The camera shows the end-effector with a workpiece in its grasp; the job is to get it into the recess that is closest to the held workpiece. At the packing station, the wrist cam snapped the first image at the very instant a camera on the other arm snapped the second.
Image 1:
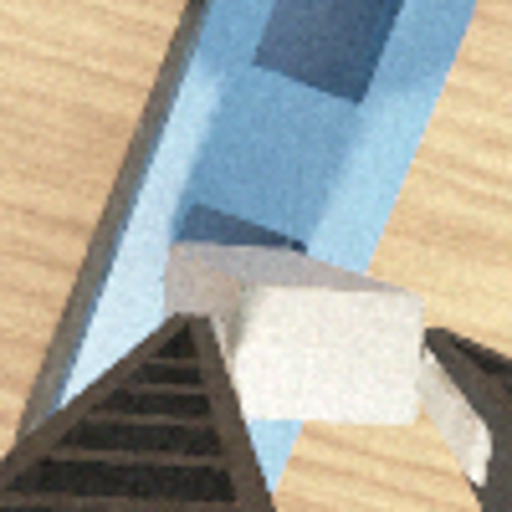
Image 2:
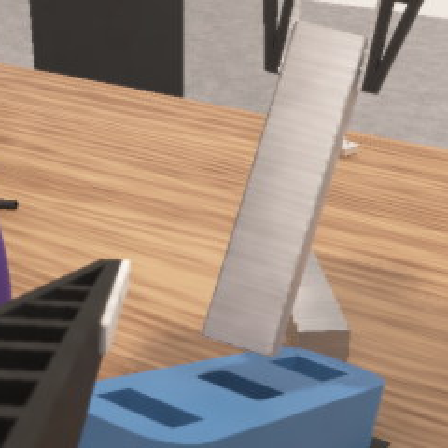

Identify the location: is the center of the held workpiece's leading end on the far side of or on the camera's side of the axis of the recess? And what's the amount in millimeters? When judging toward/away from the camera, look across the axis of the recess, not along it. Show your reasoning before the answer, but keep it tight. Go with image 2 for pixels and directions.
Image 2: leading end at (240, 345), recess at (240, 384)
Image 1: leading end at (225, 288), recess at (234, 264)
Let g be the gap along the axis, d the offset away from image 2's camera, and s the offset to the right in image 2
s ≈ -2.3 mm
In image 2 it looks 10.2 mm out along the axis: 0.96 g + 0.27 d = 10.2
In image 1 it looks 3.2 mm out along the axis: 0.22 g - 0.96 d + 0.19 s = 3.2
Solving: g = 11.0 mm, d = -1.3 mm
Final answer: camera's side, 1.3 mm

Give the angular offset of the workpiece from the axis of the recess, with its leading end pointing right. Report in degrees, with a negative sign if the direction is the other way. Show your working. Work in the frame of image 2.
Leading end at (240, 345)
50 mm back along its center line: (294, 164)
If it were straight, that would be at (281, 160)
The difference has a component of 14.5 px right
At about 3.83 px/mm, that's 14.5 / 3.83 = 3.8 mm
Its tail end leans asin(3.8 / 50) = 4° that way, so its leading end points left
Final answer: -4

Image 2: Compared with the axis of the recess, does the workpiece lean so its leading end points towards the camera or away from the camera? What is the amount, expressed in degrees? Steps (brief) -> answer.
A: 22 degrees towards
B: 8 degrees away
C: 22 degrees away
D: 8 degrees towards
If it were straight, the workpiece would be seen about 77° from end-on
It's seen about 85° from end-on
Its tail end leans 85 - 77 = 8° away from the camera, so its leading end points towards the camera
Final answer: D

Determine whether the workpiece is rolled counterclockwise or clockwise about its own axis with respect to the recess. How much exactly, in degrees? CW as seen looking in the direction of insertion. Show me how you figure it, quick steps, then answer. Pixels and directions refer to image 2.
Across its leading end, its midline runs from (206, 334) to (274, 356)
Matched to the recess, that would run from (210, 334) to (271, 356)
So it's rolled about 17° counterclockwise
Final answer: counterclockwise, 17 degrees

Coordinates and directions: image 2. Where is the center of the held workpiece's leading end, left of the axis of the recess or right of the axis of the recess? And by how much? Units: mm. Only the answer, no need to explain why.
left, 2.3 mm

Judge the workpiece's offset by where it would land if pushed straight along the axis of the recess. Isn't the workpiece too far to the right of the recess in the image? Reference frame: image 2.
No

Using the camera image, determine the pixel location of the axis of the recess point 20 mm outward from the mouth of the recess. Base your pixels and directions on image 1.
(244, 292)

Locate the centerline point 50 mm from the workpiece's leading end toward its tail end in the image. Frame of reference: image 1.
(275, 320)

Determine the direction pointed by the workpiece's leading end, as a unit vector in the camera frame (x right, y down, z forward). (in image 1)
[-0.11, -0.10, 0.99]

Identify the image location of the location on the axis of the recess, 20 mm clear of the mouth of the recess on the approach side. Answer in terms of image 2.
(256, 313)

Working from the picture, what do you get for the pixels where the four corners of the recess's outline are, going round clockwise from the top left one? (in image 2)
(193, 376), (223, 369), (286, 393), (258, 401)

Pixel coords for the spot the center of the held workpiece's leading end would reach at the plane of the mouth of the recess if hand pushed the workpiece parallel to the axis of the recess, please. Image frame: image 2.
(231, 384)

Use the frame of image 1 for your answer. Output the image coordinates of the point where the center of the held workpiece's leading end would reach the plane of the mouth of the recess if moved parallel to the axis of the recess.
(221, 273)

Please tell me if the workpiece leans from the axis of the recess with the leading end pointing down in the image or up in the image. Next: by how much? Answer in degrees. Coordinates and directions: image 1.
down, 8 degrees

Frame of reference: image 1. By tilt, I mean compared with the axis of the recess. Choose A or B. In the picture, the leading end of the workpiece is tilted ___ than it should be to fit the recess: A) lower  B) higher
A
